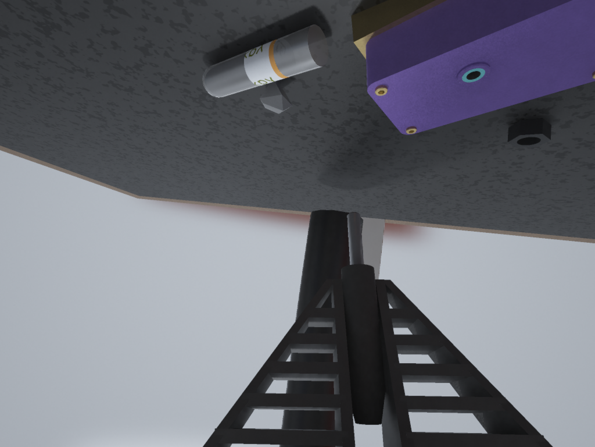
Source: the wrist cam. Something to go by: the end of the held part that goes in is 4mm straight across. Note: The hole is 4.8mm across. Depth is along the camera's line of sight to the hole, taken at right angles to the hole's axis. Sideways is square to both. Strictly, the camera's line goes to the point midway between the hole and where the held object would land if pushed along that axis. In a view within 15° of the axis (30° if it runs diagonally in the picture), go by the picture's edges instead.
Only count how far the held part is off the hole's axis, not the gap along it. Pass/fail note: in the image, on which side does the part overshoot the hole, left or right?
Left
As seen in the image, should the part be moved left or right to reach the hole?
Right
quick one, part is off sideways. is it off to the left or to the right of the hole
to the left
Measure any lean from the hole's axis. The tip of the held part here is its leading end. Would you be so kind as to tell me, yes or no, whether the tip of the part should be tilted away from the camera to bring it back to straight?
No
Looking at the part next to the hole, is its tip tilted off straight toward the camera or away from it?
Its tip is tilted off away from the camera.
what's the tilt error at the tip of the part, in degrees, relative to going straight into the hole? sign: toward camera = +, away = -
-11°
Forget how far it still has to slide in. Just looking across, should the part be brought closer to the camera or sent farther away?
farther away
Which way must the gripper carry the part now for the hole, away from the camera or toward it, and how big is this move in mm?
Away from the camera, 24.9 mm.
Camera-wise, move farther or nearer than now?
Farther
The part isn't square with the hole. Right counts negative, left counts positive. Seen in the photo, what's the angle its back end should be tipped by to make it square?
5°
